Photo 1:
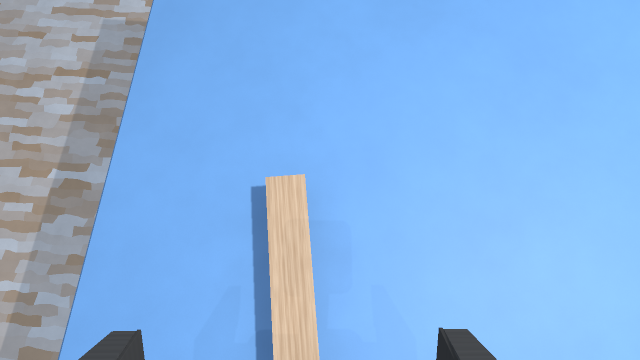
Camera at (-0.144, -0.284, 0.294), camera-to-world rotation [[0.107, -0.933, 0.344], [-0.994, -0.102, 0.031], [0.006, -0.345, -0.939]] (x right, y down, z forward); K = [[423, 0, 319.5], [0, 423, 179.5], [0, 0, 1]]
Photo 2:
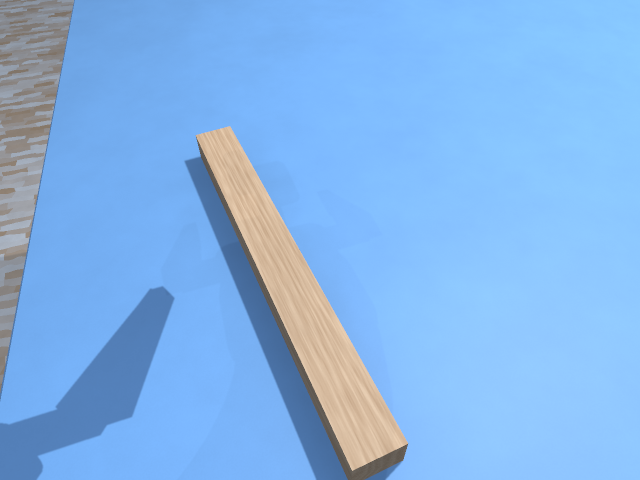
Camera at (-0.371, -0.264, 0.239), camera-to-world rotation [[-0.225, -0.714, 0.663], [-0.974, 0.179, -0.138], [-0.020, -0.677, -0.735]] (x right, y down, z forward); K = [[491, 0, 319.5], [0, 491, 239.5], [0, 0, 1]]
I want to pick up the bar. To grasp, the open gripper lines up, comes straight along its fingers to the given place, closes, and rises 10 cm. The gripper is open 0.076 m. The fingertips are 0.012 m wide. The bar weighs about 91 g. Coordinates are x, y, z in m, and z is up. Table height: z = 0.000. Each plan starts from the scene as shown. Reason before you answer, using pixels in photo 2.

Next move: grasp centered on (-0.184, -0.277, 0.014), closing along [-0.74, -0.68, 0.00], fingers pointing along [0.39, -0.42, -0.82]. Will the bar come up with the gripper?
Open fingertips: (229, 242) and (331, 297)
Their height above the table: 0.014 m
Way in: a finger hits the bar at (318, 305).
Answer: No

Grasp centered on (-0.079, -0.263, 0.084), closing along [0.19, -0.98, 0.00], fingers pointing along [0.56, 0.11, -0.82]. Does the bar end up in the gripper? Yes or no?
Open fingertips: (157, 88) and (275, 61)
Their height above the table: 0.084 m
Way in: clear.
Between the pads: nothing. They close 0.104 m to the side of it.
Answer: No

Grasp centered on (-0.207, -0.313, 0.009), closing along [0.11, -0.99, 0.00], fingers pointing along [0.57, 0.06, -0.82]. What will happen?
Open fingertips: (284, 310) and (406, 273)
Their height above the table: 0.009 m
Way in: a finger hits the bar at (290, 320).
Answer: A finger hits the bar on the way in.
